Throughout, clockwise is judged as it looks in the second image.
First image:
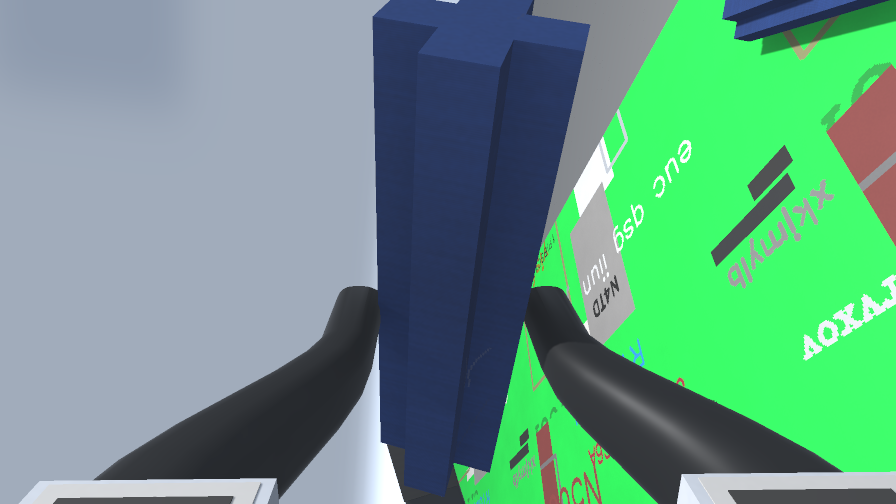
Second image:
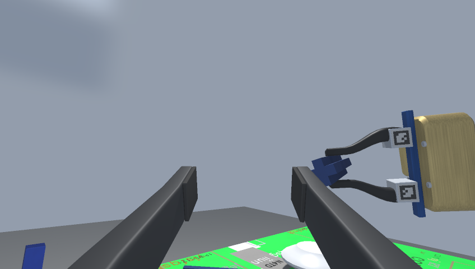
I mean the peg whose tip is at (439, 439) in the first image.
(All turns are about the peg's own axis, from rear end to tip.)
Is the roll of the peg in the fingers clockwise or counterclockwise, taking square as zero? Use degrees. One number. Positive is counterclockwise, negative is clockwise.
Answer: 16.1
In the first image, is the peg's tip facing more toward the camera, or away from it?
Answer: Away
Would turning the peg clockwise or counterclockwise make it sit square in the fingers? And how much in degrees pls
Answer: 16.1 deg clockwise
